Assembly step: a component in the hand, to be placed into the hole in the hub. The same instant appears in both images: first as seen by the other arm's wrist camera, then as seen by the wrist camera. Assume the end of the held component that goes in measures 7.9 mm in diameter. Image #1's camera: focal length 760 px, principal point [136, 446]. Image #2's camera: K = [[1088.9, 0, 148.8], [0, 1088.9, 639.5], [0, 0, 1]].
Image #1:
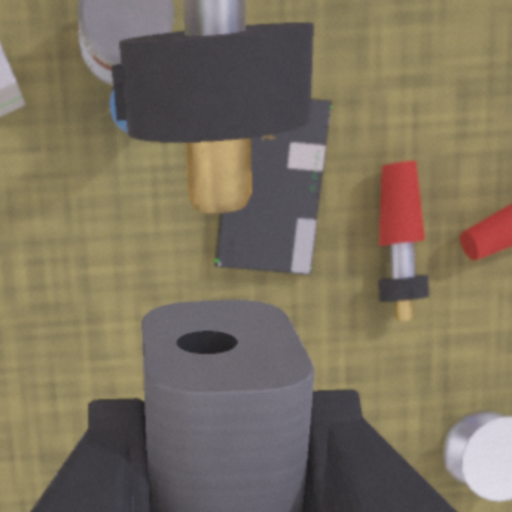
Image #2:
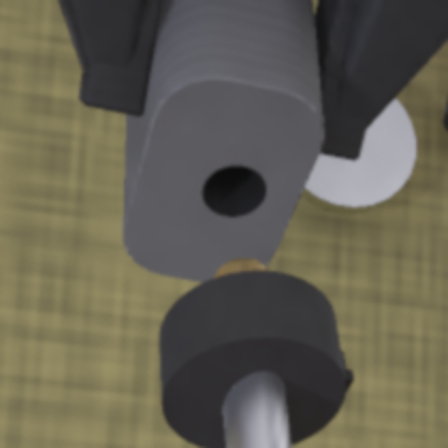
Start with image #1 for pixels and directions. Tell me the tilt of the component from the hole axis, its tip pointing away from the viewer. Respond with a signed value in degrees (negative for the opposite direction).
1
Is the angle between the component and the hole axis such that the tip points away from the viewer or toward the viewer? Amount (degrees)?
1 degree away
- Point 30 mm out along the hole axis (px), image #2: [239, 363]
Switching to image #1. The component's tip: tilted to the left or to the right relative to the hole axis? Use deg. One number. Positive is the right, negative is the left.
3
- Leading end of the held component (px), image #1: [219, 206]
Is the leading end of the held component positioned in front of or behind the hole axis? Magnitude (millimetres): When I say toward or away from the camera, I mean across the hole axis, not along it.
5 mm in front
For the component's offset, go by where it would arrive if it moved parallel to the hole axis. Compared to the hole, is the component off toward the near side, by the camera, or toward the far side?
Toward the near side, 5 mm.
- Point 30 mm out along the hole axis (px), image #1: [208, 118]
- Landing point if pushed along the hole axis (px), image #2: [237, 162]
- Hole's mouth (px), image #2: [234, 191]
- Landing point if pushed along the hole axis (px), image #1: [217, 355]
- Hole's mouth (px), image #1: [206, 342]
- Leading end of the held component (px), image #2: [241, 276]
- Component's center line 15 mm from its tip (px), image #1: [216, 74]
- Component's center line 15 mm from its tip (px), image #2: [250, 371]
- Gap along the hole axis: 20 mm
